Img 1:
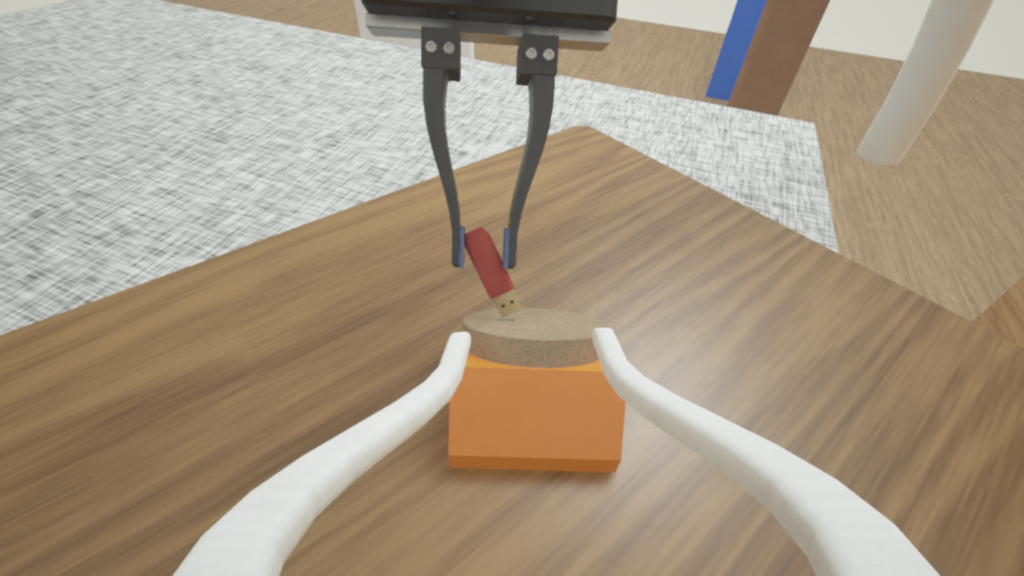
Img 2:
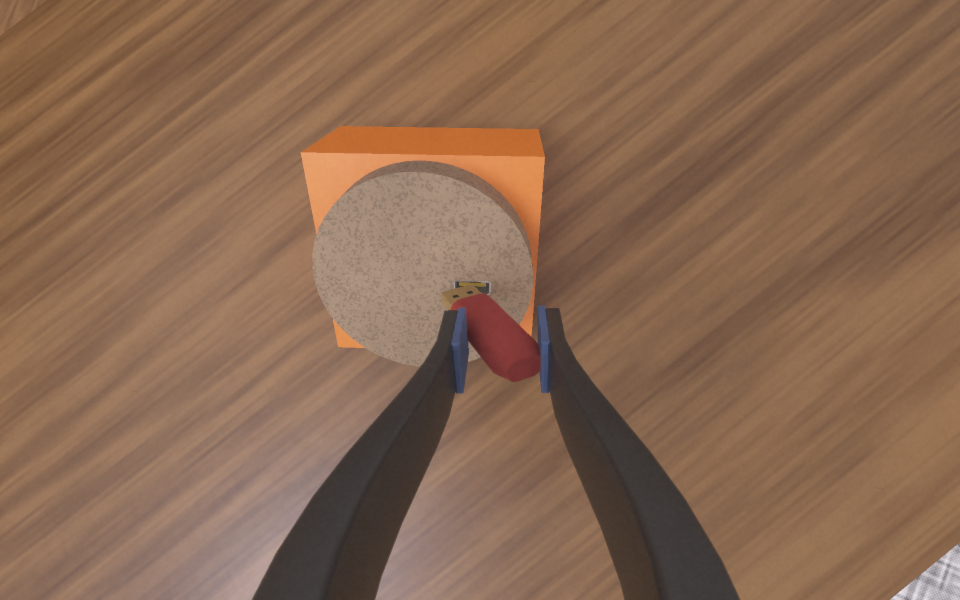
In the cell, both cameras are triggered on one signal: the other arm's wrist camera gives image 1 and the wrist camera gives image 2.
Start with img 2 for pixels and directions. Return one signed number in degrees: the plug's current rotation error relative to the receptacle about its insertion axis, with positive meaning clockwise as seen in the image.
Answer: -4

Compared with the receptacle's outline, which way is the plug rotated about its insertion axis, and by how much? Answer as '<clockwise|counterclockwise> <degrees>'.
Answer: counterclockwise 4

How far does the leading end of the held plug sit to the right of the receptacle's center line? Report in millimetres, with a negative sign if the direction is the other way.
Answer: -4.8

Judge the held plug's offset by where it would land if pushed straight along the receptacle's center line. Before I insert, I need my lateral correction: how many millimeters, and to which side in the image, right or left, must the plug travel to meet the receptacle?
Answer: 4.8 mm, right

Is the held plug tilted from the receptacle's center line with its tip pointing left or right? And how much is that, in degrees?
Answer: 26 deg left

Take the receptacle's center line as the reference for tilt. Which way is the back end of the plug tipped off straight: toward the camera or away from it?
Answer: The back end is tipped toward the camera.

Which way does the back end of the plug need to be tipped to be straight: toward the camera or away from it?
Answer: The back end needs to be tipped away from the camera.
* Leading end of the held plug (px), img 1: (511, 312)
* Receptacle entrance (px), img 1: (502, 319)
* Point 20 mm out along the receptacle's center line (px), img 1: (503, 283)
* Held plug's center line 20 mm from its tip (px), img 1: (496, 279)
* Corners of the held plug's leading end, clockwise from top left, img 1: (501, 315), (521, 306), (522, 308), (502, 317)
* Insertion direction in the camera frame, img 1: [-0.04, 0.99, 0.14]
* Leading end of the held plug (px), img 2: (457, 293)
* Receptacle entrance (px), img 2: (472, 287)
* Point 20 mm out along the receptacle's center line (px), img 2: (467, 318)
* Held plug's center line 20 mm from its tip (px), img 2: (480, 319)
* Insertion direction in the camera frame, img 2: [0.06, -0.52, 0.85]
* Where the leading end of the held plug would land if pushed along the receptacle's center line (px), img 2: (458, 287)
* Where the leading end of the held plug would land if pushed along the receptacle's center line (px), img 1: (511, 320)

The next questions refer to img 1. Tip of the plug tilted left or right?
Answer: Right

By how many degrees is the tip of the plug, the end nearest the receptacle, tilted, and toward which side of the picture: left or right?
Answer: 27° to the right
